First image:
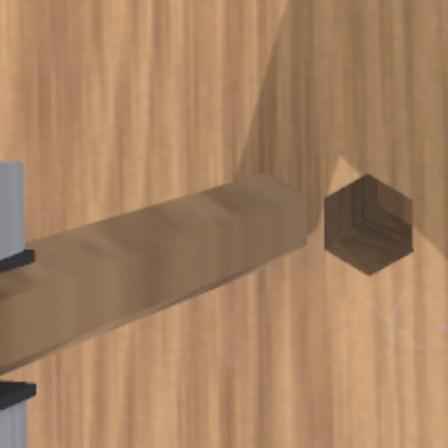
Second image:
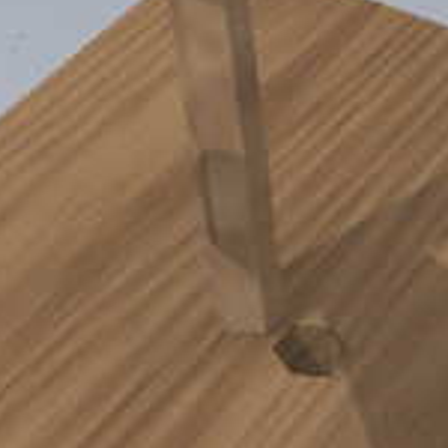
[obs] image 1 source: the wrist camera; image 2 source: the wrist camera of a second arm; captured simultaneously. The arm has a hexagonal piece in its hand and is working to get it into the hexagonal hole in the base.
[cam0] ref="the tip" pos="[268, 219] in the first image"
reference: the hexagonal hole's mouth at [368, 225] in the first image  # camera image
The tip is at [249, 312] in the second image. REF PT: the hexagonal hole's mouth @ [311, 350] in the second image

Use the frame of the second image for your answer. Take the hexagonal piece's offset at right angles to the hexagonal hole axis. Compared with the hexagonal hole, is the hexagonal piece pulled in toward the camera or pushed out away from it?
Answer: Pushed out

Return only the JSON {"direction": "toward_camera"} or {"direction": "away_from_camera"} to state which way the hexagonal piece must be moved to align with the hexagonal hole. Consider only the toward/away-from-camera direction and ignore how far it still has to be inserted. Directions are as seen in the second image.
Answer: {"direction": "toward_camera"}

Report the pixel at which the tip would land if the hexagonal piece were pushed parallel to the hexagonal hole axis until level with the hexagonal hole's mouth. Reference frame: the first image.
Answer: [270, 218]

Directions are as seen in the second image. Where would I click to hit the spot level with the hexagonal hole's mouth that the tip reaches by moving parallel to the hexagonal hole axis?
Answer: [249, 316]

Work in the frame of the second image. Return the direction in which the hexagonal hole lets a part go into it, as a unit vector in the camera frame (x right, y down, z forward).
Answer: [0.07, 0.78, 0.62]

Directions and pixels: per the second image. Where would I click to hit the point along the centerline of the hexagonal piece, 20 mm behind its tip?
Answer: [228, 151]

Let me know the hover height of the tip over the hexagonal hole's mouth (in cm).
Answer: 0.06

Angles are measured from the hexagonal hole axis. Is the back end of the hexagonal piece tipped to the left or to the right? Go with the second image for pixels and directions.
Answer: left

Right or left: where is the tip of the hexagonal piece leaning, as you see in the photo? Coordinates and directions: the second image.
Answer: right

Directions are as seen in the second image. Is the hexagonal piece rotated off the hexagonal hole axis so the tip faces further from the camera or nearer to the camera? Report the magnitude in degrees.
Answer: 5 deg nearer

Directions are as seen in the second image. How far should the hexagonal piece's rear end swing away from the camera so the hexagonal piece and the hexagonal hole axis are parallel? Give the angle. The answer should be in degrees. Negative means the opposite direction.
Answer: -5

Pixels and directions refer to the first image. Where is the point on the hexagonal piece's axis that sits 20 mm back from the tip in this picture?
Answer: [158, 257]

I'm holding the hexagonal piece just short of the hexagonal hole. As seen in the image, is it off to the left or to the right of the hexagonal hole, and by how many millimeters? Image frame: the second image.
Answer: To the left, 6.2 mm

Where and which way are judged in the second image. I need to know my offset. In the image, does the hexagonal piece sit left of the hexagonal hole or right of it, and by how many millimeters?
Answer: Left of it, 6.2 mm

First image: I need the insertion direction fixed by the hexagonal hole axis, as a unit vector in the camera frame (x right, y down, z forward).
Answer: [0.26, -0.02, 0.97]

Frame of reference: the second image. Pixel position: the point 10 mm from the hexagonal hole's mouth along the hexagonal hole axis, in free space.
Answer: [315, 278]

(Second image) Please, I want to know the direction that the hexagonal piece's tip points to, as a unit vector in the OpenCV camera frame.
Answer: [0.17, 0.83, 0.52]
